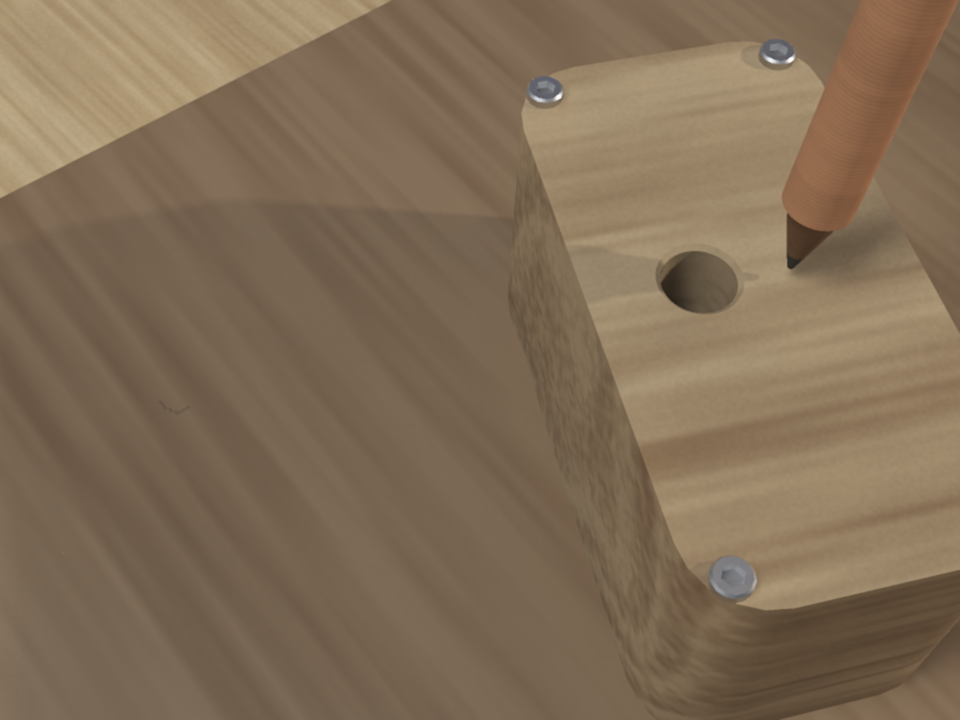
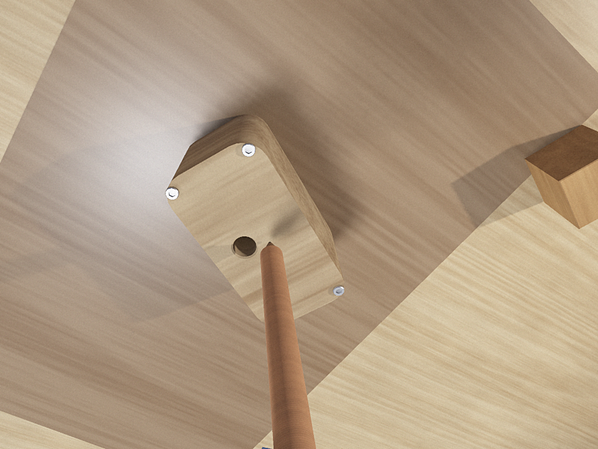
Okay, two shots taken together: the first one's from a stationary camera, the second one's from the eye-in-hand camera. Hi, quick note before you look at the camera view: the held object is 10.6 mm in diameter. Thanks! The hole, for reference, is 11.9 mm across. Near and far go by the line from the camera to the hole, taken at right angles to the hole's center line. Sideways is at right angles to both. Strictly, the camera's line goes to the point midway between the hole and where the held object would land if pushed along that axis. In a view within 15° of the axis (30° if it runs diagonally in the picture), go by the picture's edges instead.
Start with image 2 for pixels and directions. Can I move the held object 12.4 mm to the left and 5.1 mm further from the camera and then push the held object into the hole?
No. Tilt the held object's tail end 3° to the left and 4° further from the camera, pivoting on its leading end. Then make that move, and push it straight in.
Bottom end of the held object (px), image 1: (790, 266)
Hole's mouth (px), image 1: (699, 278)
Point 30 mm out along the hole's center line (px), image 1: (737, 142)
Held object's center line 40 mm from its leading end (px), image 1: (881, 61)
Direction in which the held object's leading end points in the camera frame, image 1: [-0.10, 0.59, 0.80]
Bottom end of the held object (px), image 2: (269, 242)
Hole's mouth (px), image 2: (244, 247)
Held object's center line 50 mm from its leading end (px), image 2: (276, 298)
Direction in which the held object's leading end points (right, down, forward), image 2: [-0.11, -0.40, 0.91]
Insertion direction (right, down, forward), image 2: [-0.06, -0.47, 0.88]
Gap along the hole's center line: 2.6 mm
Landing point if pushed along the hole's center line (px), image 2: (269, 239)
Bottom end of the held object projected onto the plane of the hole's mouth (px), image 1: (786, 277)

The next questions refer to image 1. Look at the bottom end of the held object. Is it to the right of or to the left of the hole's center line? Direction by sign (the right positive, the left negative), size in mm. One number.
+12.3

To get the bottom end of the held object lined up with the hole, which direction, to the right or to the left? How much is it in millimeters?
Left, 12.3 mm
